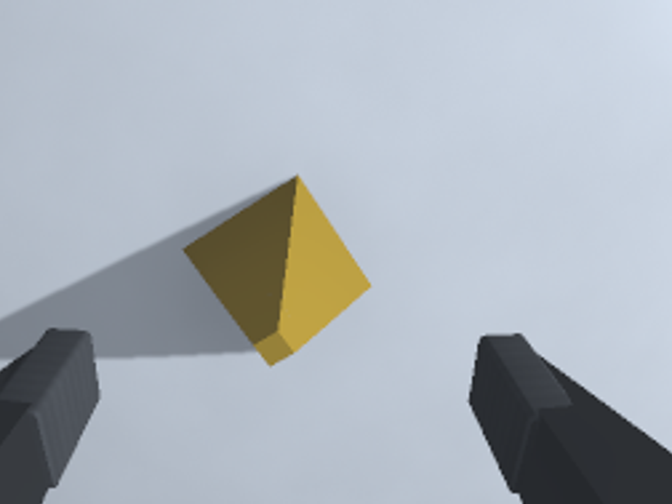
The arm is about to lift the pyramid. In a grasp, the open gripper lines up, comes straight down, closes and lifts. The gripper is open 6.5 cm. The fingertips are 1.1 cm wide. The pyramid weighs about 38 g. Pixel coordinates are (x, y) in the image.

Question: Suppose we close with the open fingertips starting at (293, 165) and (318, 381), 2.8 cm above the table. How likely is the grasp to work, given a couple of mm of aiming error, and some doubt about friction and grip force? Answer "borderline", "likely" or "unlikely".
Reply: borderline
